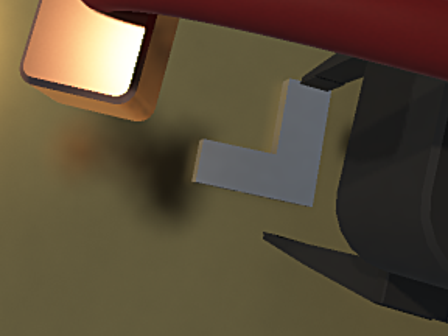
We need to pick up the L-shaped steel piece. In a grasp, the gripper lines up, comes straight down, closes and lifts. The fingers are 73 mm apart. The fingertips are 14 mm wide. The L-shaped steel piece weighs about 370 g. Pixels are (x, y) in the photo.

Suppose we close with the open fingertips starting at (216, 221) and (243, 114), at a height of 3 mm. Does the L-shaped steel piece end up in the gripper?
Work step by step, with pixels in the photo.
Way in: clear.
The fingers overlap it by 11 mm from their tips.
Width at the pads: 28 mm
Once gripped, the pads press on it head-on.
Weight: about 370 g
Center of mass: (273, 152), 29 mm horizontally from the middle of where it's gripped
The pads can hold that.
Answer: Yes.
